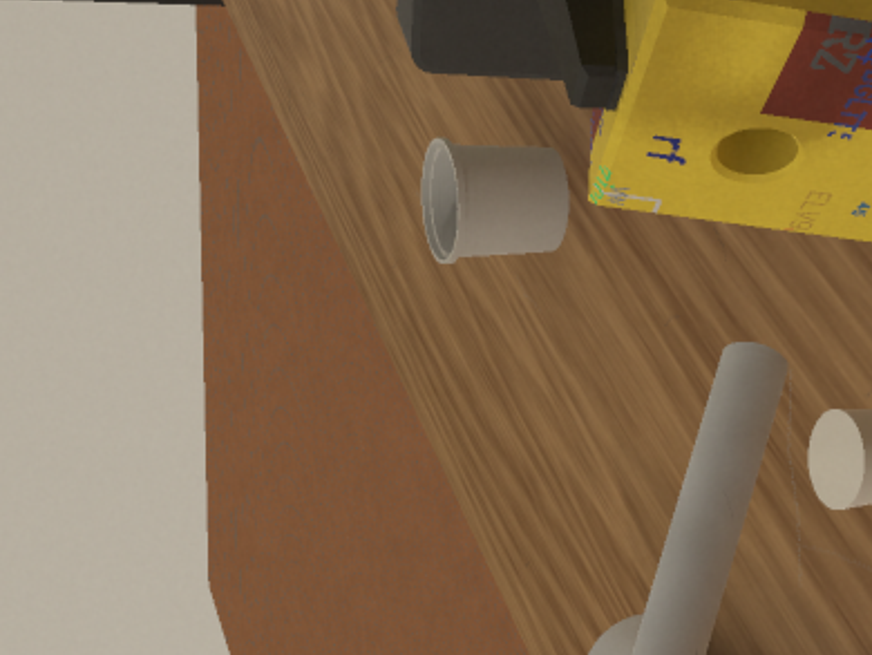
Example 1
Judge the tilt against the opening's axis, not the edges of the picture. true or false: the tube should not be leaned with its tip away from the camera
true

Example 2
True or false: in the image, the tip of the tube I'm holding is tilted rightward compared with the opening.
True

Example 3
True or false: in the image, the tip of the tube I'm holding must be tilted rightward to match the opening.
False

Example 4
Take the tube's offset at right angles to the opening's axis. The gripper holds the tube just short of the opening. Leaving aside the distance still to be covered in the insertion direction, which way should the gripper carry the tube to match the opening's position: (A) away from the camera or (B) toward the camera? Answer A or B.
A

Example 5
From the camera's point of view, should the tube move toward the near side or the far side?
Toward the far side.

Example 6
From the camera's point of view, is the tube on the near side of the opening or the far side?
The near side.
